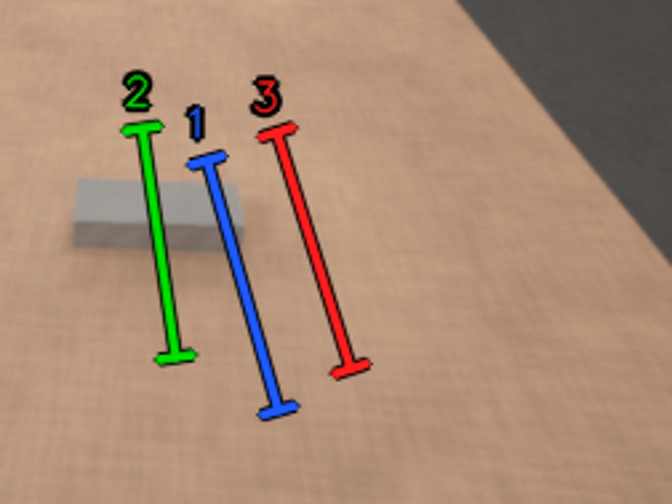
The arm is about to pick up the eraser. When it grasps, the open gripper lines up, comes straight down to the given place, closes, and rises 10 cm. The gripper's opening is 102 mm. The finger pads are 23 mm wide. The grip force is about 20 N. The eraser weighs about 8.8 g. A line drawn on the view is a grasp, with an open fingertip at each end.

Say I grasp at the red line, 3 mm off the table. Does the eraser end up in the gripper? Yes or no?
No
